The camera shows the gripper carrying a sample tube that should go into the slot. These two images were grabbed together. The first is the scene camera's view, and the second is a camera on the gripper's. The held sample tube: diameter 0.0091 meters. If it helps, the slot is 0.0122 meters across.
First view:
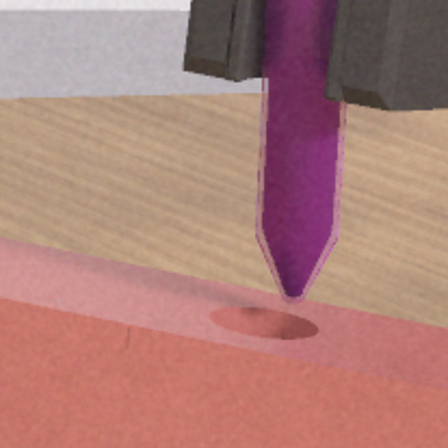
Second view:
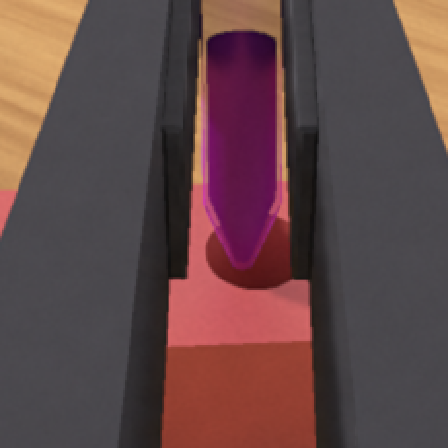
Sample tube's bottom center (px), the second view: [242, 264]
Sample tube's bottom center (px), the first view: [292, 299]
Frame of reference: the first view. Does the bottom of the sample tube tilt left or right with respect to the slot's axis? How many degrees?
Right, 4°
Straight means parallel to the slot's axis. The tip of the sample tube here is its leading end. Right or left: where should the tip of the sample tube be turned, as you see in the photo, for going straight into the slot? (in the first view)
left
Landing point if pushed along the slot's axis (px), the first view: [290, 318]
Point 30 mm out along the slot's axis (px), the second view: [259, 53]
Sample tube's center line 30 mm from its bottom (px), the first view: [307, 50]
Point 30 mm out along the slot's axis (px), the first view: [302, 50]
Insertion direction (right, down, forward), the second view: [-0.01, 0.83, 0.56]
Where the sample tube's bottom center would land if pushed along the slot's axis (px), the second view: [242, 277]
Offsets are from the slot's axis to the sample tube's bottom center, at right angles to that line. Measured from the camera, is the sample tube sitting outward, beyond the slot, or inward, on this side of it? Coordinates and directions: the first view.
Outward
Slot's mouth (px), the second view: [256, 250]
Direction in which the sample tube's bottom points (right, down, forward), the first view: [-0.03, 0.79, 0.61]
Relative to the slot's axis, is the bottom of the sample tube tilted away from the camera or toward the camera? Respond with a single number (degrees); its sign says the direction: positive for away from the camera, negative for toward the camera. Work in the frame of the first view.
17
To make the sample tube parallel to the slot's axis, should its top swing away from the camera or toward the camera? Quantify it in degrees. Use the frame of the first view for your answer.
Away, 17°
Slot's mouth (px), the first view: [264, 322]
